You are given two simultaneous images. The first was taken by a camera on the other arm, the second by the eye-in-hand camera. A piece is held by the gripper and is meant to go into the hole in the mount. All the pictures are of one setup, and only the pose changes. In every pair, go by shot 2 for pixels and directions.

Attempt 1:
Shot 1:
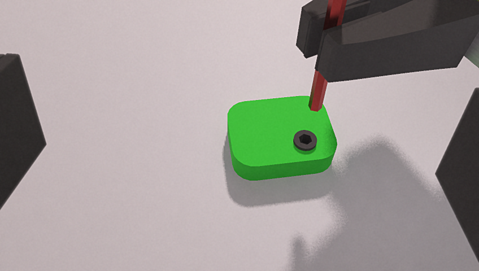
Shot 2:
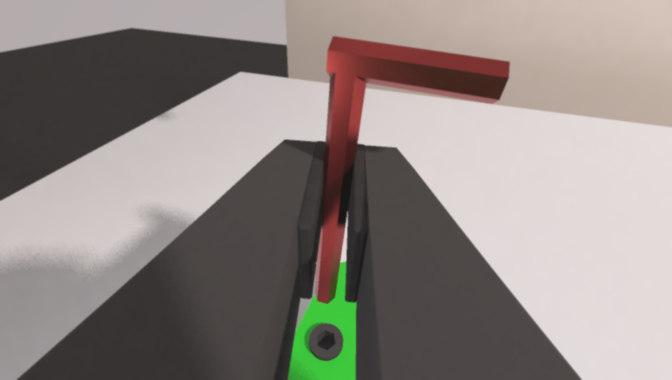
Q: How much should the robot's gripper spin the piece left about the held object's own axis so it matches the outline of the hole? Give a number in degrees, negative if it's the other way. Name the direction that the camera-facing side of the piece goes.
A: 7
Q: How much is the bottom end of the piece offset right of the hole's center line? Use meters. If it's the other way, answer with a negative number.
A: -0.0012
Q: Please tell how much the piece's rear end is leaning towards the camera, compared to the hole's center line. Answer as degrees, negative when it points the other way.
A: 0
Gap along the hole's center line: 0.0252 m

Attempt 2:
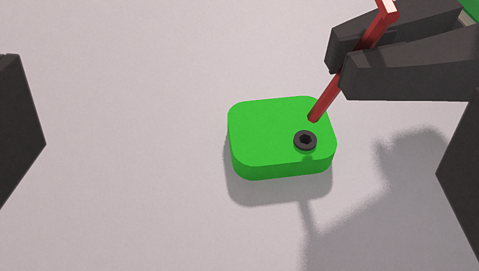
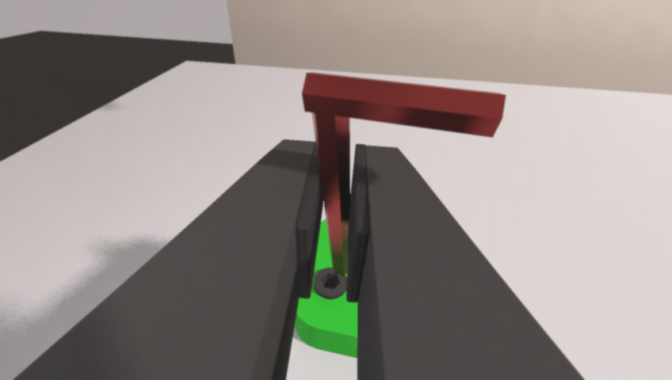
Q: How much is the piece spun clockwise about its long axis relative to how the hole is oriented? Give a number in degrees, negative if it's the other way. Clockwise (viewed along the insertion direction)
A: 4
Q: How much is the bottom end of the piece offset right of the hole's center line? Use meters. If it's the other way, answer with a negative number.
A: 0.0031
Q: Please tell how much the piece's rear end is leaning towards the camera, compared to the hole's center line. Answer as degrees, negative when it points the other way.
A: 16
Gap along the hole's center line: 0.0112 m
